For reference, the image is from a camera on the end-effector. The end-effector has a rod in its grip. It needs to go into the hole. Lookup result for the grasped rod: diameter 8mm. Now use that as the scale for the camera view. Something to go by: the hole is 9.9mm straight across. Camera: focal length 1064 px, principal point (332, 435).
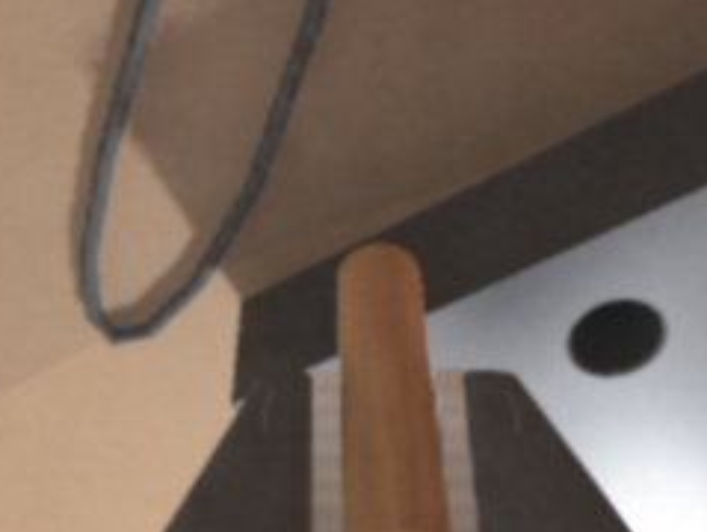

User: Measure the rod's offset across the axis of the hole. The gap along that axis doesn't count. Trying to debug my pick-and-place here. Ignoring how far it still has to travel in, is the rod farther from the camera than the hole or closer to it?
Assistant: Closer
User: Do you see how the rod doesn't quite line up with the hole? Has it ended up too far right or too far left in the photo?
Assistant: It's ended up too far left.
